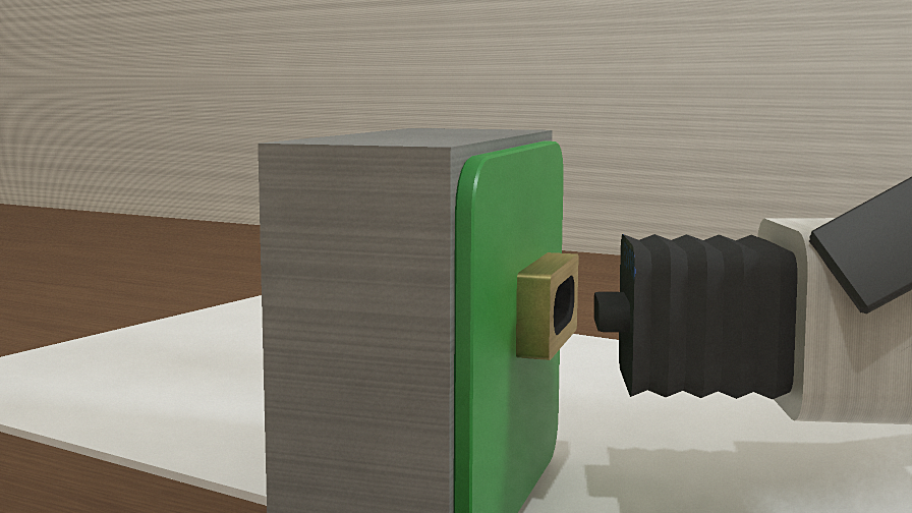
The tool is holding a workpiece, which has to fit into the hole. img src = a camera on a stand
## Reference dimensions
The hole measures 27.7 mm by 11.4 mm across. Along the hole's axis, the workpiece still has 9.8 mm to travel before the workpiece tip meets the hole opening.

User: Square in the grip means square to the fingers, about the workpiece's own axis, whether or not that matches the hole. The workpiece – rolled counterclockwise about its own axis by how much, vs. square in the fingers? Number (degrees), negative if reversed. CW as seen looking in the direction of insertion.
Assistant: +29

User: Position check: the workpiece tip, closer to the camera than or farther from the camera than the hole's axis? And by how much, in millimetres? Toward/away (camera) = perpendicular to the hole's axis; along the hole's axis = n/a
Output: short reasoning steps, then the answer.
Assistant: Leading end at (596, 311), hole at (564, 304)
Gap along the axis ≈ 9.8 mm
Pushed straight in, it lands at (559, 308)
Its miss has a component of 4.4 px closer to the camera
Scale that way ≈ 0.7 px/mm
Offset = 4.4 / 0.7 = 6.3 mm
So: Closer, 6.3 mm

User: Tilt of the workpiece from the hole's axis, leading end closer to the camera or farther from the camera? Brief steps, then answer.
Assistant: If it were straight, the workpiece would be seen about 81° from end-on
It's seen about 94° from end-on
Its back end leans 94 - 81 = 13° farther from the camera, so its leading end points closer to the camera
So: Closer

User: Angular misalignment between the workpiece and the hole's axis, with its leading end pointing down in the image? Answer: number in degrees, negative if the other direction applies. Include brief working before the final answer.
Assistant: Leading end at (596, 311)
50 mm back along its center line: (788, 313)
If it were straight, that would be at (793, 324)
The difference has a component of 10.6 px up in the image
At about 3.89 px/mm, that's 10.6 / 3.89 = 2.7 mm
Its back end leans asin(2.7 / 50) = 3° that way, so its leading end points down in the image
So: +3

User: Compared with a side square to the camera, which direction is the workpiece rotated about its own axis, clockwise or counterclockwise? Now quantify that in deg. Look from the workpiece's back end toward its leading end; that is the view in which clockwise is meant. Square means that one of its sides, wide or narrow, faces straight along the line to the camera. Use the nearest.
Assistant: Counterclockwise, 10 degrees

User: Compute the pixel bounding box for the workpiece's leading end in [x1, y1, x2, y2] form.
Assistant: [593, 292, 599, 330]

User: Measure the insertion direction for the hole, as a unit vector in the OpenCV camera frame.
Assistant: [-0.95, -0.05, 0.30]

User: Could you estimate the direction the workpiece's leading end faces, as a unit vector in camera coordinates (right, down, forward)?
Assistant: [-1.00, -0.01, 0.08]

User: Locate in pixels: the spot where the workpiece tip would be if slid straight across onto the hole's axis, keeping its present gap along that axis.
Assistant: (600, 306)
